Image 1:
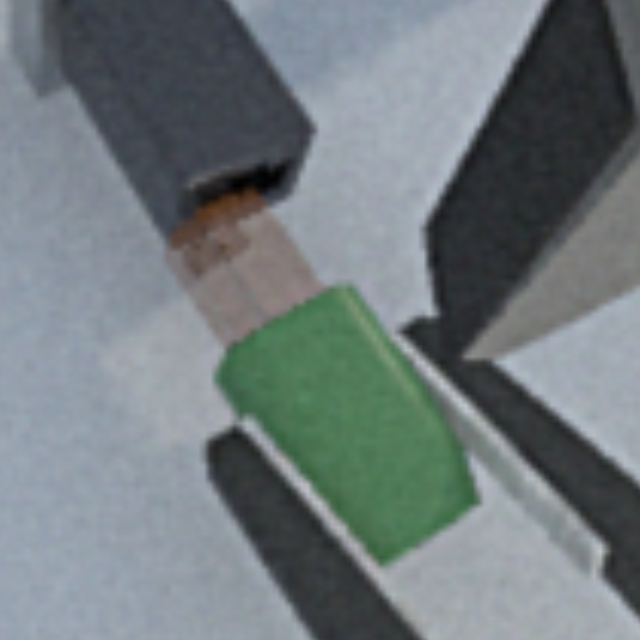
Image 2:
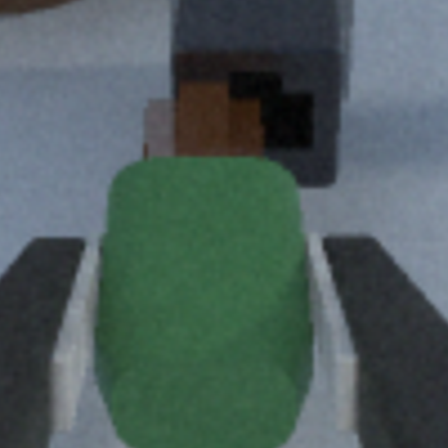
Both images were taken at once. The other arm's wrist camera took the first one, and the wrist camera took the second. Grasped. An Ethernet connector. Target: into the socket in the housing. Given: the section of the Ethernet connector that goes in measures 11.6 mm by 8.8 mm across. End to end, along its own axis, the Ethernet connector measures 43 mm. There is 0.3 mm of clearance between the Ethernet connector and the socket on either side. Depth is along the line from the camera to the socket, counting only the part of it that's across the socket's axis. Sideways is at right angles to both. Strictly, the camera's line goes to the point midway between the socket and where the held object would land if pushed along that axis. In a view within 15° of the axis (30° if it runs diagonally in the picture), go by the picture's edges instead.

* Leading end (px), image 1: [208, 222]
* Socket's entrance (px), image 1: [242, 193]
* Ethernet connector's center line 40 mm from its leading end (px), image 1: [407, 518]
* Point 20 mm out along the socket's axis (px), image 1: [332, 338]
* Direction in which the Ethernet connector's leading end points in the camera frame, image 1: [-0.50, -0.80, 0.34]
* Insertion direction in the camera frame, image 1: [-0.45, -0.82, 0.35]
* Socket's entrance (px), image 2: [255, 120]
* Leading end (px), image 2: [203, 127]
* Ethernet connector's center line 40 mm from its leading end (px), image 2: [204, 383]
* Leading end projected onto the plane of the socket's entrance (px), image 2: [204, 119]
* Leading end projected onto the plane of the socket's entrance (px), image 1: [201, 211]

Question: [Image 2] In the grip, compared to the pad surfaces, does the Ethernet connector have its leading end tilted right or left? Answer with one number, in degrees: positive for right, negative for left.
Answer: 0

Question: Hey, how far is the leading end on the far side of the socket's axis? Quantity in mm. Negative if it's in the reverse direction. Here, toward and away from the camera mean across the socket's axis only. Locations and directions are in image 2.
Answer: +0.4

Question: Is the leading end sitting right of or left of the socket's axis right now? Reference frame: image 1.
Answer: Left

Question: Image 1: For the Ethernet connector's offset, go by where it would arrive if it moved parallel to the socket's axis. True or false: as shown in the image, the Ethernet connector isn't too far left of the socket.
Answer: False
